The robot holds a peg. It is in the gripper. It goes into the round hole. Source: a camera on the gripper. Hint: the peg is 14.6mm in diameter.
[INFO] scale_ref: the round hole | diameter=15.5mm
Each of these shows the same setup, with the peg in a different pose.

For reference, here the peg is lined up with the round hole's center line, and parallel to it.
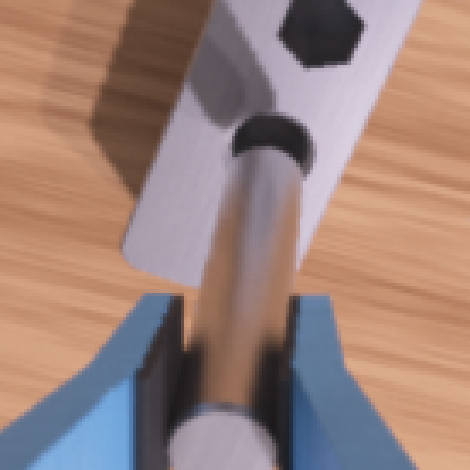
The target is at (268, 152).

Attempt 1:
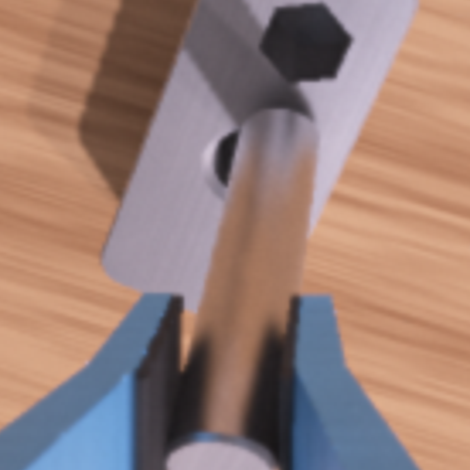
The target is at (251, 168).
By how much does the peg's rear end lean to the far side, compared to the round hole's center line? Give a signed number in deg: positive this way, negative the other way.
12.3
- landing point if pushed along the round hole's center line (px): (282, 131)

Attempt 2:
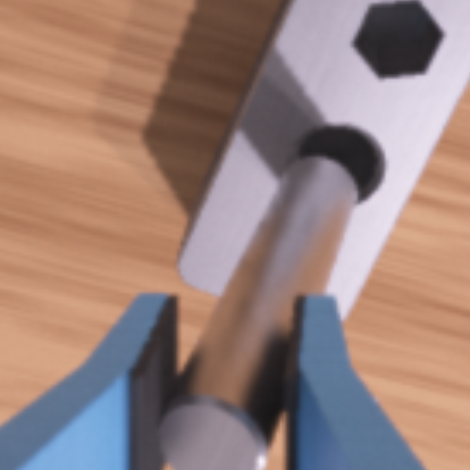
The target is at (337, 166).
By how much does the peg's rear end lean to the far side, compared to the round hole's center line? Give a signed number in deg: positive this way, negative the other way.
-0.5
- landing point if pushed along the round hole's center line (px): (320, 180)

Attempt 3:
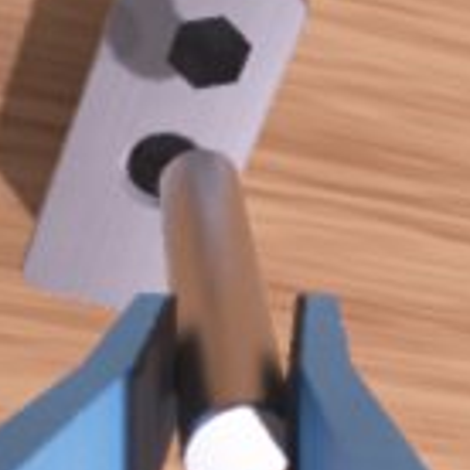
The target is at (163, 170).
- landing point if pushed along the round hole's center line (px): (204, 134)

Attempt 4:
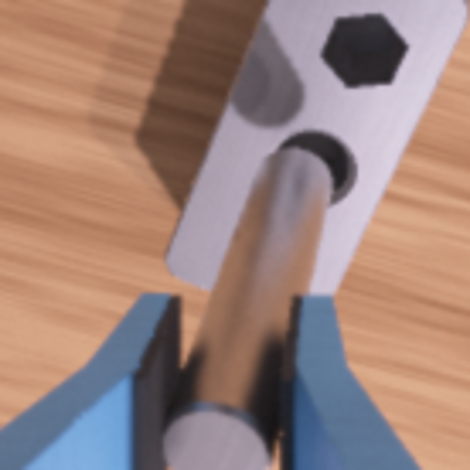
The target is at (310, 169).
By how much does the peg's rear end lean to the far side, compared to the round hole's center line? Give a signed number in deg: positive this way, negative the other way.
0.6
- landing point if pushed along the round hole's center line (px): (299, 151)

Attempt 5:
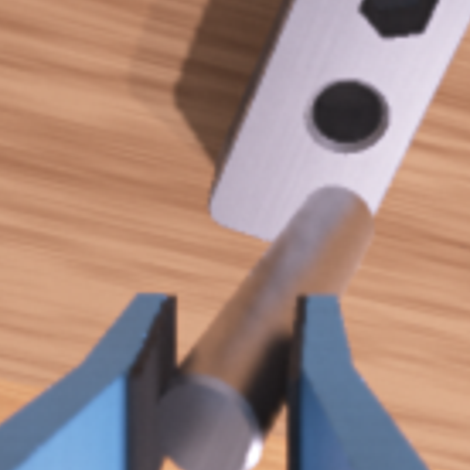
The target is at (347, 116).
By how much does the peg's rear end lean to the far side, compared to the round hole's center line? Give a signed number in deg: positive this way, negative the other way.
-11.3
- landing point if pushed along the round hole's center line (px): (336, 141)

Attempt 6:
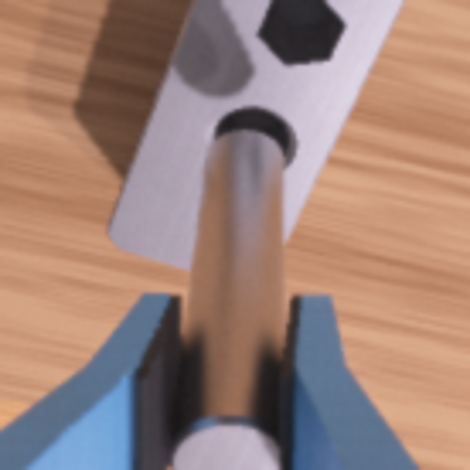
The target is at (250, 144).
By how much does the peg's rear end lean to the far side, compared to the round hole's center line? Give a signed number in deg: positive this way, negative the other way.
-1.0
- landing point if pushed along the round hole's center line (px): (250, 124)

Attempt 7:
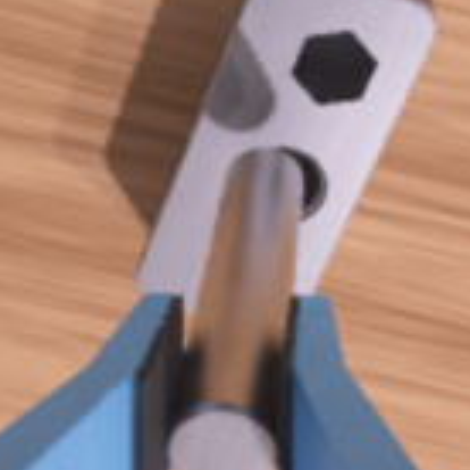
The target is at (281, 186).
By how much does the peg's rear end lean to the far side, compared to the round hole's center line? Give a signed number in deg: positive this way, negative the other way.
0.0
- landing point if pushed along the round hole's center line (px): (268, 152)
